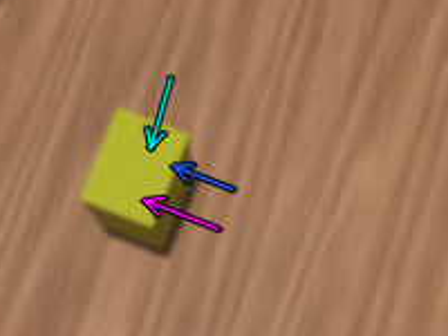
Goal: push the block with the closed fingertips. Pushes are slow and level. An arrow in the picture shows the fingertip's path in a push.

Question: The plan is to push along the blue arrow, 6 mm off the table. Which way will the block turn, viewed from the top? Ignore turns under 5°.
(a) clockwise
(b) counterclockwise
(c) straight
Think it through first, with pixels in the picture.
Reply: The push goes from (233, 189) to (174, 166).
In the picture, it goes mostly left.
The center of mass is at (141, 184). Projected to the push's height, it's at (145, 194).
The push's line passes above the center of mass.
Pushing left, above the center of mass, turns it counterclockwise.
Answer: b
